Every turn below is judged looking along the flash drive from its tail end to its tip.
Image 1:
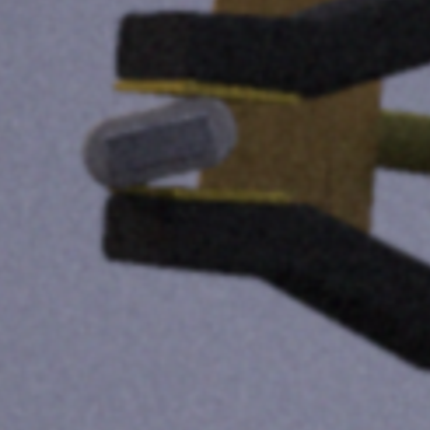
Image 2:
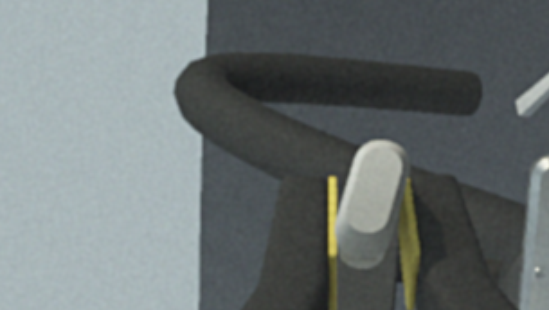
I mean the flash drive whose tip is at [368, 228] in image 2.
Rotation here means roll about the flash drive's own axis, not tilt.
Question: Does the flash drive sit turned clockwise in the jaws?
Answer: yes
